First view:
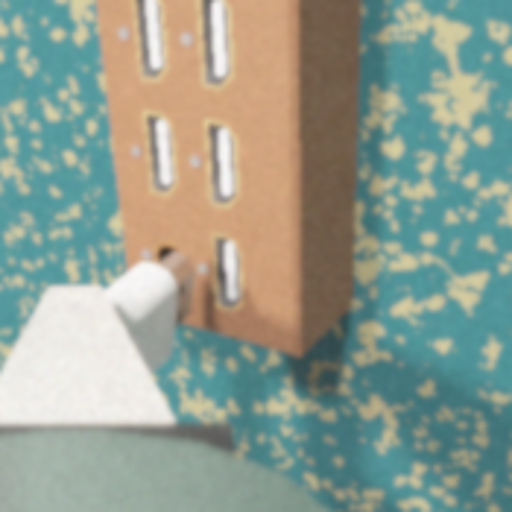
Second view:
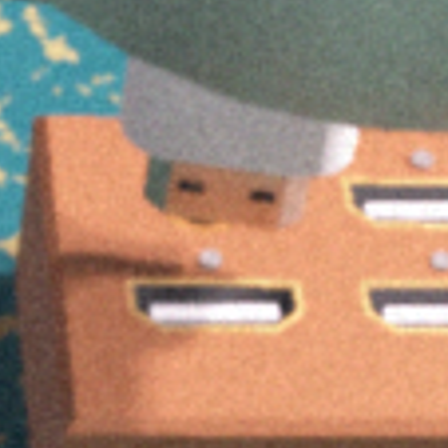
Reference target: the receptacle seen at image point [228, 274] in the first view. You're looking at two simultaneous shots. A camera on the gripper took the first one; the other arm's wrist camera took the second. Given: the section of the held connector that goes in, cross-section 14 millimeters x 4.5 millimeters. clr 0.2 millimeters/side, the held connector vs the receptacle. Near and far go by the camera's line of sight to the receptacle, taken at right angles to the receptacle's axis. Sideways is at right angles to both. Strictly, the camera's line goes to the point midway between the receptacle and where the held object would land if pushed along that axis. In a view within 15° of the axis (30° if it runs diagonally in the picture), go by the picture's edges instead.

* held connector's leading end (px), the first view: [183, 287]
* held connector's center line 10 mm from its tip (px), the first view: [151, 314]
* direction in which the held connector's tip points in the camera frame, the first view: [0.61, -0.53, 0.59]
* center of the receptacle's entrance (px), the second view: [216, 305]
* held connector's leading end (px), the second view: [222, 206]
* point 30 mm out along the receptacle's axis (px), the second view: [265, 53]
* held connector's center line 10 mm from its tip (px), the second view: [237, 125]
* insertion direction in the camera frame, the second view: [-0.08, 0.62, 0.78]
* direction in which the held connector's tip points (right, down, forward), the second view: [-0.07, 0.61, 0.79]
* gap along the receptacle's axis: 7.5 mm
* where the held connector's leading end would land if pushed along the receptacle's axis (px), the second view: [210, 266]
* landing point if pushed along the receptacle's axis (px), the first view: [206, 268]

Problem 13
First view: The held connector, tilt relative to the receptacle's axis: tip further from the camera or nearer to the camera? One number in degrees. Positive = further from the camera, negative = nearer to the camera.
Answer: 0

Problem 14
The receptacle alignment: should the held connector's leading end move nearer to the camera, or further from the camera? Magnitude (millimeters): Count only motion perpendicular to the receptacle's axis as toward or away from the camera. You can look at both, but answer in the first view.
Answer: 3.3 mm nearer

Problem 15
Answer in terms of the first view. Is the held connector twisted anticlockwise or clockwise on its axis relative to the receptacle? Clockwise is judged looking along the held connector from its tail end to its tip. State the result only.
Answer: clockwise

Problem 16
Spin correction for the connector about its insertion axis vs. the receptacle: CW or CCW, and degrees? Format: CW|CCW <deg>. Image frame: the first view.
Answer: CCW 10

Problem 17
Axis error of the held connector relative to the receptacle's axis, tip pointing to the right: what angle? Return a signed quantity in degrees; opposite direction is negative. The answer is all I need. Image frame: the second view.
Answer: 0
